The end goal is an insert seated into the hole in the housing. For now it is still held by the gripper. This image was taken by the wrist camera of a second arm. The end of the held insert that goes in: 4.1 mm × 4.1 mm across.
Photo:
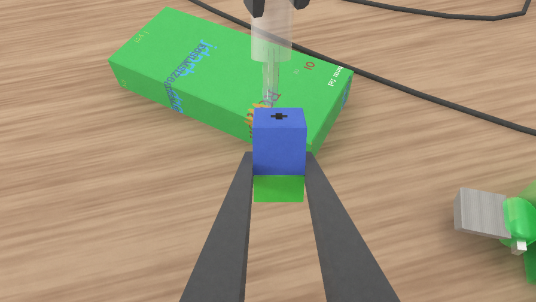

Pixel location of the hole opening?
(279, 116)

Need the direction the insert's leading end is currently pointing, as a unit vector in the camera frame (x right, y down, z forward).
[-0.02, 0.79, 0.61]

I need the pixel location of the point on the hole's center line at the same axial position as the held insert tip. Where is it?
(279, 107)

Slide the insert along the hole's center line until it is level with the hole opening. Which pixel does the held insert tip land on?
(269, 113)

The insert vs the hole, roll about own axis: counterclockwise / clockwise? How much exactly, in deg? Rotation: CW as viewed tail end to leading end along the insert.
Unclear from this view: somewhere between 14° clockwise and 18° counterclockwise. A closer look or another angle would help.

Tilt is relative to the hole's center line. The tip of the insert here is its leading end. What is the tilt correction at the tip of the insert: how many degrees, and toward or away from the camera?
10° toward the camera

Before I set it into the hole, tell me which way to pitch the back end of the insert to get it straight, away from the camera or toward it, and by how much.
Away from the camera by 10°

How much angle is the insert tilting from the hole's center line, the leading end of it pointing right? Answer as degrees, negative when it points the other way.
-1
